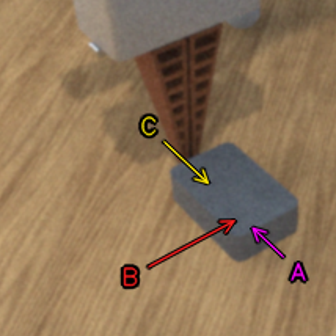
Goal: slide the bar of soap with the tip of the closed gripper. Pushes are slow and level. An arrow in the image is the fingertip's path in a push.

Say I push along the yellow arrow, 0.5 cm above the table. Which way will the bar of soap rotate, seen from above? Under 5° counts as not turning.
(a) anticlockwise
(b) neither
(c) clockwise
b
